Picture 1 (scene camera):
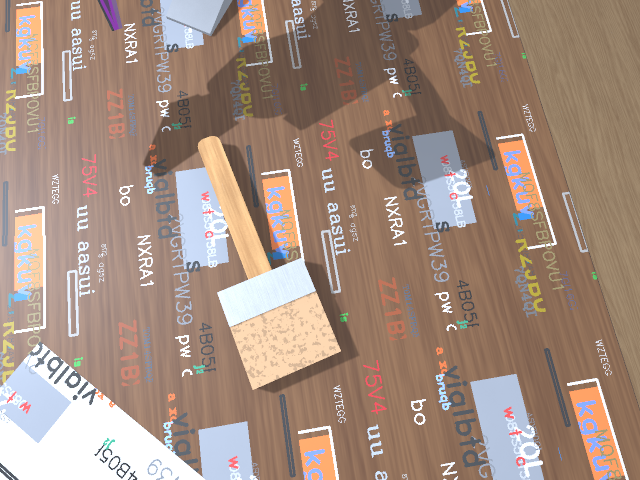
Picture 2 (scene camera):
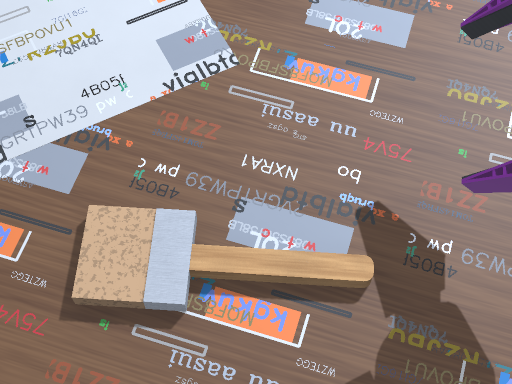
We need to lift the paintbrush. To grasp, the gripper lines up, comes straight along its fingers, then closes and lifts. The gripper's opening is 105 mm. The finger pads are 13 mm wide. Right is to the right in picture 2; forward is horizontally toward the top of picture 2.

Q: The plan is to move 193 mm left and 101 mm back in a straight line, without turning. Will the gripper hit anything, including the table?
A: No
